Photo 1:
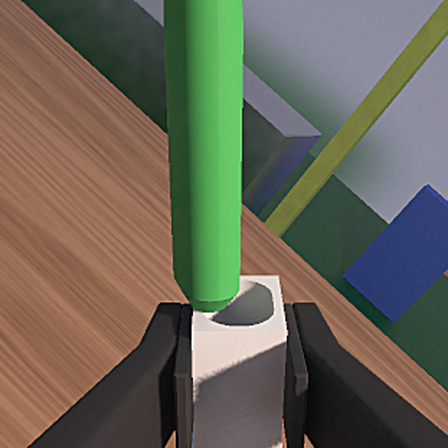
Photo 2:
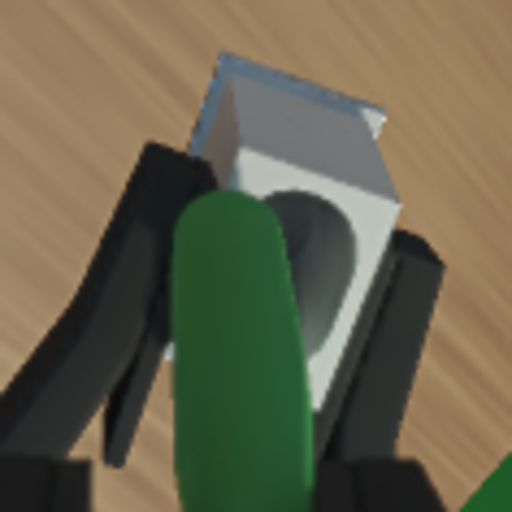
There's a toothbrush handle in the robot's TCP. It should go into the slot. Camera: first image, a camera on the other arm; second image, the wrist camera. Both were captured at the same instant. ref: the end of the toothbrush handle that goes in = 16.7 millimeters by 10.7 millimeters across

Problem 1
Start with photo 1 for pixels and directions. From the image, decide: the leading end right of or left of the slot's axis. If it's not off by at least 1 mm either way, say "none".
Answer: left
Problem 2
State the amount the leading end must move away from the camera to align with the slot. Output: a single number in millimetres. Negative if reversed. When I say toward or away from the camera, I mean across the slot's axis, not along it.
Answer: -0.2
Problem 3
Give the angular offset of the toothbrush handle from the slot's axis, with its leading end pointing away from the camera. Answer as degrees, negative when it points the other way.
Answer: 0
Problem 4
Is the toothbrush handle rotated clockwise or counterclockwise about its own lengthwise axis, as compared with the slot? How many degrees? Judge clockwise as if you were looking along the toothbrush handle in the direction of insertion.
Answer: 17° counterclockwise
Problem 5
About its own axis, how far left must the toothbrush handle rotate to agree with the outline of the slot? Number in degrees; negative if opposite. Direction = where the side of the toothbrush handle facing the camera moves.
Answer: 17
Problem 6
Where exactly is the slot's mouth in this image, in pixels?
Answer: (238, 301)
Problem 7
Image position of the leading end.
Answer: (206, 300)
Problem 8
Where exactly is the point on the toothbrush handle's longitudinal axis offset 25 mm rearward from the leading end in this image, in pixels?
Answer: (204, 170)
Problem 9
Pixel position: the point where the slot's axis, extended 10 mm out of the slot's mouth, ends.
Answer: (238, 252)
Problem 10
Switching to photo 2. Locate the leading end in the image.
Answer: (225, 261)
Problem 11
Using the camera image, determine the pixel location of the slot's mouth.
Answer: (281, 282)
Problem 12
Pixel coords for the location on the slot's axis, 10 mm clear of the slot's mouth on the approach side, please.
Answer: (286, 313)
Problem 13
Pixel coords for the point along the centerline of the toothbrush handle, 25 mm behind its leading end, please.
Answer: (233, 341)
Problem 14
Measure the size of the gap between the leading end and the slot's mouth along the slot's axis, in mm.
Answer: 0.2
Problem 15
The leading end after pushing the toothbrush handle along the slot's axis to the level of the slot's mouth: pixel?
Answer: (225, 261)
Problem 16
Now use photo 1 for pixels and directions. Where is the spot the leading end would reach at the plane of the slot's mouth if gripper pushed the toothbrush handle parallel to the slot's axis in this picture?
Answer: (206, 301)
